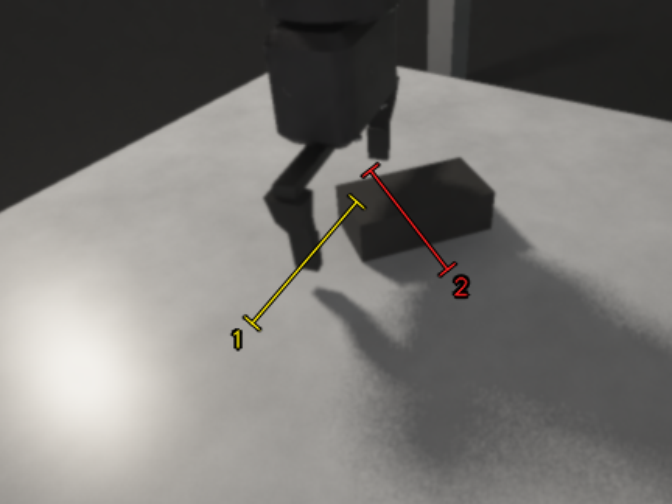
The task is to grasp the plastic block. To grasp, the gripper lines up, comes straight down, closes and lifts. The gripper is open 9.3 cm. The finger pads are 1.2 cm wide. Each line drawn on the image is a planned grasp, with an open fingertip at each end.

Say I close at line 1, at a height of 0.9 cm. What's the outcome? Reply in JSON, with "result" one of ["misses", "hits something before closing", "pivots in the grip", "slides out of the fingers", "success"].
{"result": "hits something before closing"}
